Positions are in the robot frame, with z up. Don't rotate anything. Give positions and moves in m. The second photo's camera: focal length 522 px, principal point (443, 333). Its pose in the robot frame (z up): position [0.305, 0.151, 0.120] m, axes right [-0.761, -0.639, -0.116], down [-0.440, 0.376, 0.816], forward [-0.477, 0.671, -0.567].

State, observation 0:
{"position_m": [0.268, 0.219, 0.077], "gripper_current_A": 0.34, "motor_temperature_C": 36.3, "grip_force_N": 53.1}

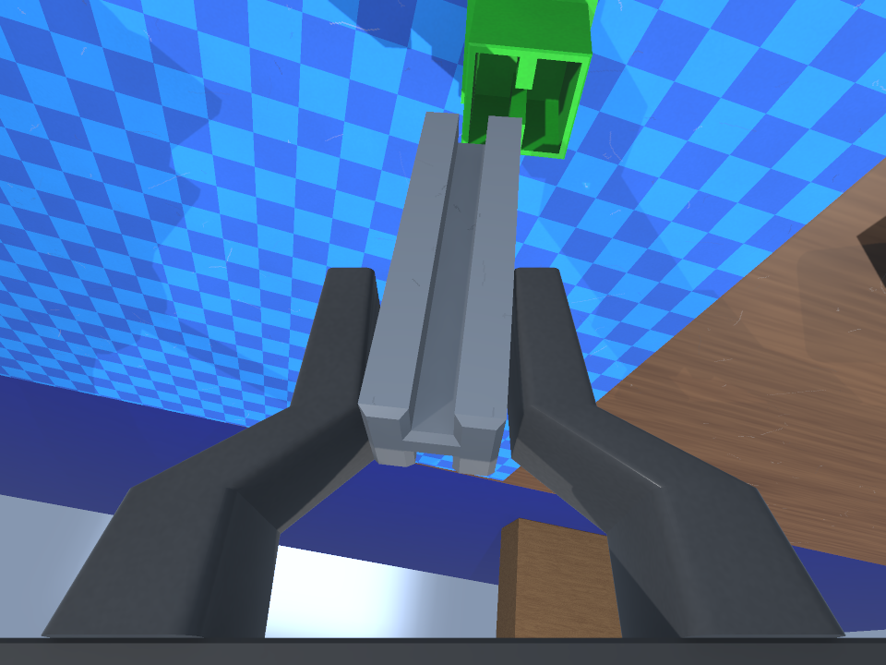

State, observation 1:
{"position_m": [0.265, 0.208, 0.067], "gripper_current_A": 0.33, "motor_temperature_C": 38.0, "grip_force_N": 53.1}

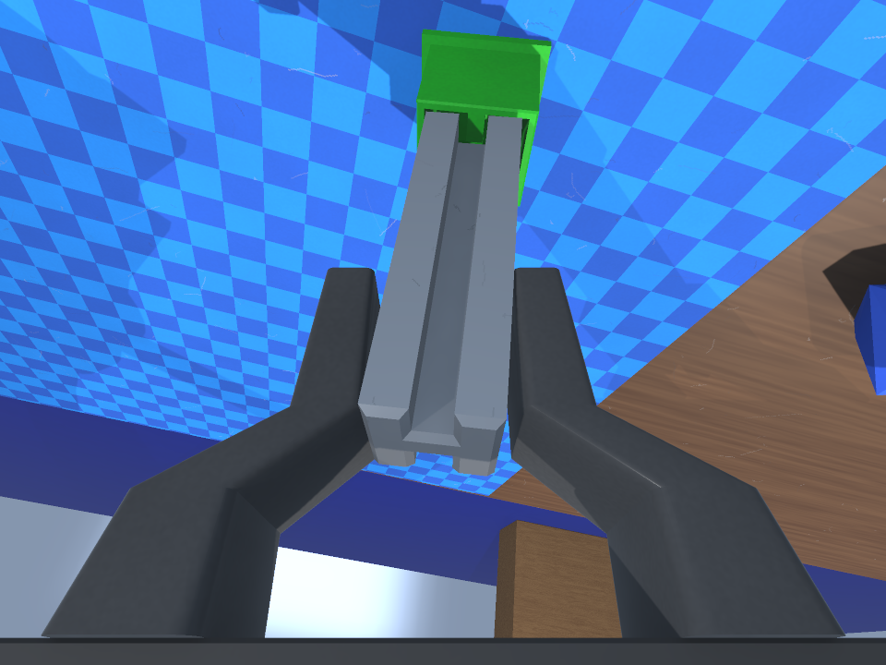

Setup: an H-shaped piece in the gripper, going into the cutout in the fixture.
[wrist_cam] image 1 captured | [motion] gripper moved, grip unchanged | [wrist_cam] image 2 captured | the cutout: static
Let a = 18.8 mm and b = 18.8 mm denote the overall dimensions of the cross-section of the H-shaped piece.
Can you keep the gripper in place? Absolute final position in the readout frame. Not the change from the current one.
[0.265, 0.208, 0.067]
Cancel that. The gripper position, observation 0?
[0.268, 0.219, 0.077]
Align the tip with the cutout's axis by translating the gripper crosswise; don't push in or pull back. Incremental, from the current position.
[-0.002, 0.002, 0.000]
